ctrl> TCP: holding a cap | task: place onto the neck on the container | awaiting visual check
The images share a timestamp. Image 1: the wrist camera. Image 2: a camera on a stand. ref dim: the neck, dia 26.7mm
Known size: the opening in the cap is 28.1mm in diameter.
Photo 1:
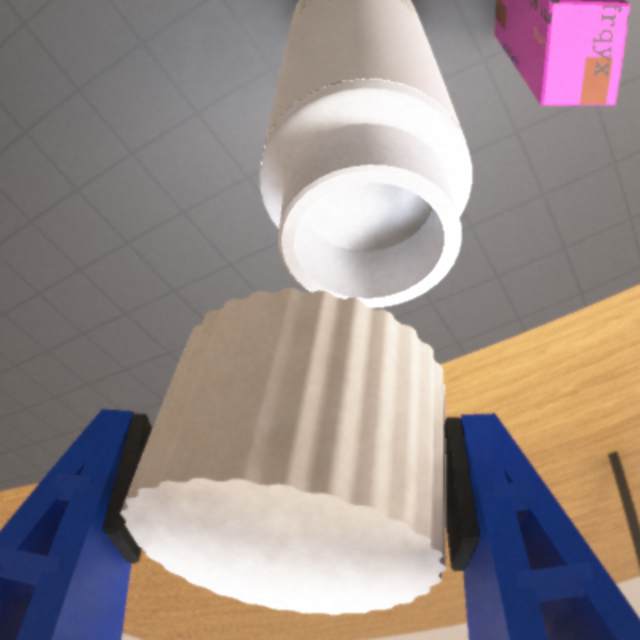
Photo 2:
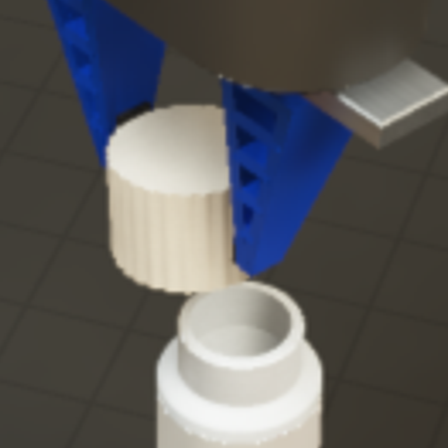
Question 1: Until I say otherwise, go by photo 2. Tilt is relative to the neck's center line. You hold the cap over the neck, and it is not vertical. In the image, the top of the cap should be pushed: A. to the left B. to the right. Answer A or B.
B
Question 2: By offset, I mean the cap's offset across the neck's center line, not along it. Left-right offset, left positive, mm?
10 mm
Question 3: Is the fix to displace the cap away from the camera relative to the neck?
No
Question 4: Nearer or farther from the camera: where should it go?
nearer
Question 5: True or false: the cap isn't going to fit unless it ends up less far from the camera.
True
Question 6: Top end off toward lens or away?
away
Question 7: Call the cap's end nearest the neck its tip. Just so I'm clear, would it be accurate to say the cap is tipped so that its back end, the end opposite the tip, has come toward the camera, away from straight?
No
